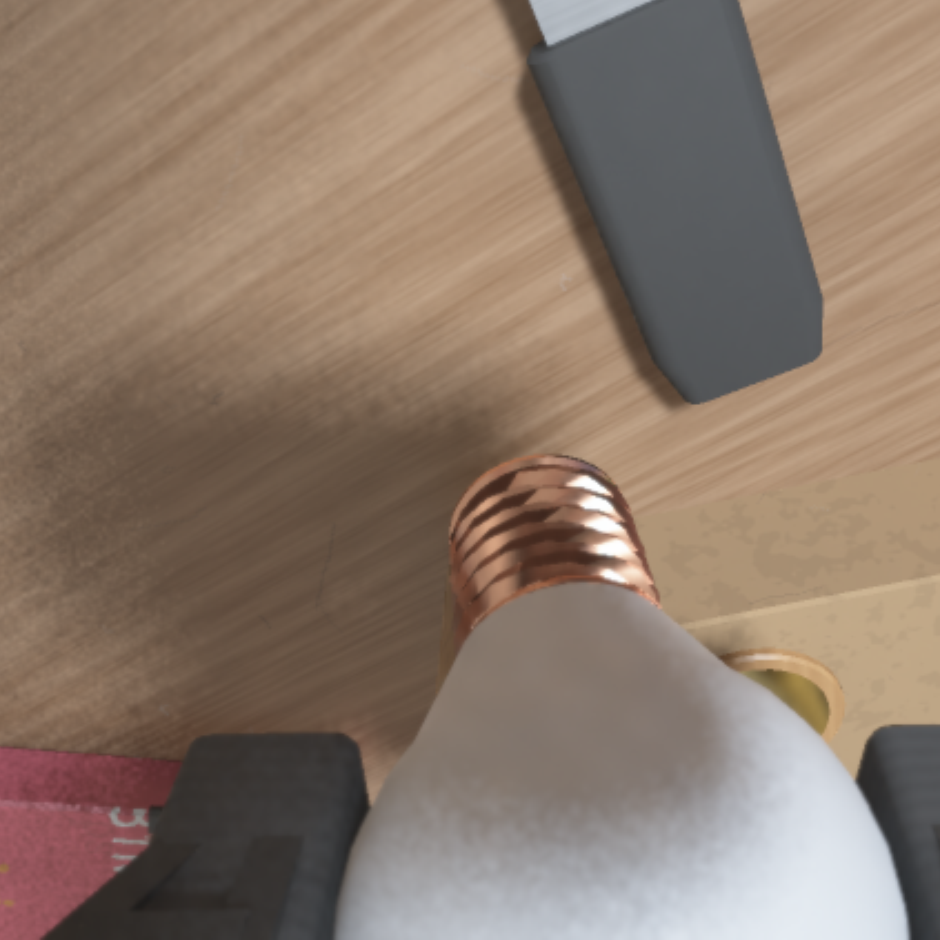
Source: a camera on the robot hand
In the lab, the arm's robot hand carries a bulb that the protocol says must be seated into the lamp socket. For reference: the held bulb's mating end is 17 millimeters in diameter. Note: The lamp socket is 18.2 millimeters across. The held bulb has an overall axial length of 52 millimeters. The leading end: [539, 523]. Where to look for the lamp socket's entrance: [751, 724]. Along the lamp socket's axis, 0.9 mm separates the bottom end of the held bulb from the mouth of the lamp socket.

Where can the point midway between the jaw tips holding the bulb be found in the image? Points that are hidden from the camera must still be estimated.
[612, 799]
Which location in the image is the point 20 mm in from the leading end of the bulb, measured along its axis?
[573, 697]
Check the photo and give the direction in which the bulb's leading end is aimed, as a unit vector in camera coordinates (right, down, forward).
[-0.18, -0.53, 0.83]
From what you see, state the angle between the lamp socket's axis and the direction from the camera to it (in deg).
53.5
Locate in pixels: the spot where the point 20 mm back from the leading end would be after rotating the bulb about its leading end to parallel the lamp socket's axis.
[545, 699]
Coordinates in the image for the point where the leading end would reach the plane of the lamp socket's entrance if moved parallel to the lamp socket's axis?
[538, 517]
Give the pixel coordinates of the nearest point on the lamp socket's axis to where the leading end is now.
[752, 731]
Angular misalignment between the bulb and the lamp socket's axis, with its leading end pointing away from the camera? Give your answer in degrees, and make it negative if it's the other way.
-1.3
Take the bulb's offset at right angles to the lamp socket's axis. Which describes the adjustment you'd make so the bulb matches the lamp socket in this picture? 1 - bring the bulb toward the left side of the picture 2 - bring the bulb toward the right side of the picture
2
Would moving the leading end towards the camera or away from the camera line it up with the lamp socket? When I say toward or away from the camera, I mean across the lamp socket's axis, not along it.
Away
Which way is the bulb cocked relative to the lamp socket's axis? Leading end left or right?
Left
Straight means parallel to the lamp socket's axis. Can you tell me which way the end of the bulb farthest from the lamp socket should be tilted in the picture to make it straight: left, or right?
Left
